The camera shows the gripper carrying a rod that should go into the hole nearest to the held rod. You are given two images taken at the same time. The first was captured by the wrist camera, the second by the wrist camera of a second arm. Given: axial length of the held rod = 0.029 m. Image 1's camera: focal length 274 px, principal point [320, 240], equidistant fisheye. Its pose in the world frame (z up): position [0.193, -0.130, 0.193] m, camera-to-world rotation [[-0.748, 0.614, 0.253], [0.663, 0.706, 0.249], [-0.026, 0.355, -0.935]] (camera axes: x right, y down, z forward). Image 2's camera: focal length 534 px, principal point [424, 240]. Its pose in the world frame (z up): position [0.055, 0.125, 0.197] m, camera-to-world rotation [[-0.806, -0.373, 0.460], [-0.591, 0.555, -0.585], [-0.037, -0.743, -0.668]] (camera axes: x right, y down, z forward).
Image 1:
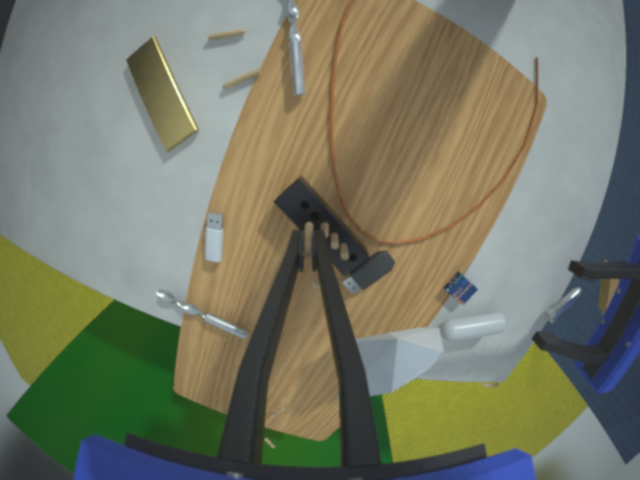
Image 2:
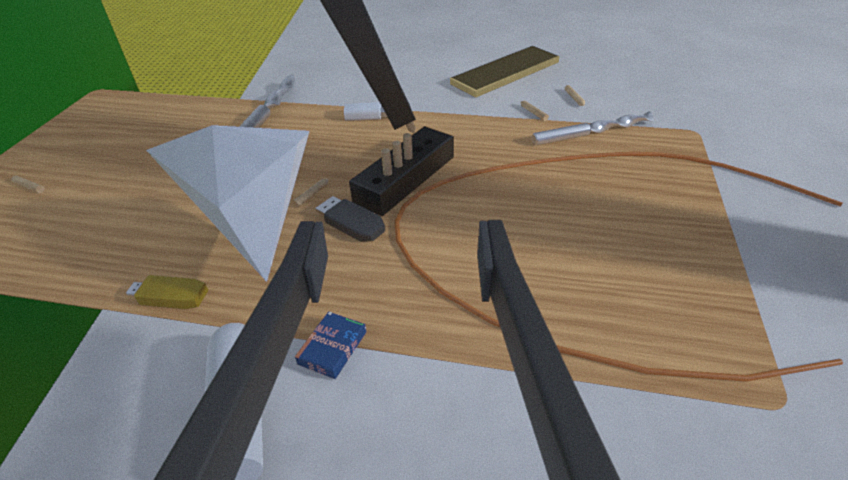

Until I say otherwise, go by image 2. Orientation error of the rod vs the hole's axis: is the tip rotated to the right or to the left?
right
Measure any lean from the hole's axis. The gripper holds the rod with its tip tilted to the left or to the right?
The tip is tilted to the right.
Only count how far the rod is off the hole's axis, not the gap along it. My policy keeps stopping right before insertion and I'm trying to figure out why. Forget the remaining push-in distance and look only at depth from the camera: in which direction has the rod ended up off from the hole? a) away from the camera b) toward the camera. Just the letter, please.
a
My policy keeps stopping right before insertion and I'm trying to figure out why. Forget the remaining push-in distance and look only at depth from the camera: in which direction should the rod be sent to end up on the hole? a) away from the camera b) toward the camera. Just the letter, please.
b
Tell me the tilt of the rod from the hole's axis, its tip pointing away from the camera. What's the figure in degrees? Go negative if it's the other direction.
5
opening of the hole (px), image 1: [314, 216]
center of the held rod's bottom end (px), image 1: [309, 222]
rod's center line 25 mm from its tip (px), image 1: [307, 249]
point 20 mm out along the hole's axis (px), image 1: [313, 225]
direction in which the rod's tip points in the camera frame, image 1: [0.00, -0.65, 0.76]
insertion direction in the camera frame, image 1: [0.03, -0.35, 0.93]
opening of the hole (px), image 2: [418, 149]
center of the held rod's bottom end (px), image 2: [413, 132]
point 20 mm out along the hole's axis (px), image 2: [416, 120]
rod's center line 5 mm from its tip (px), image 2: [410, 126]
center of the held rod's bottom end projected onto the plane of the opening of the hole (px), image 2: [414, 146]
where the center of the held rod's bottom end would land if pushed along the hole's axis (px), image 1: [310, 218]
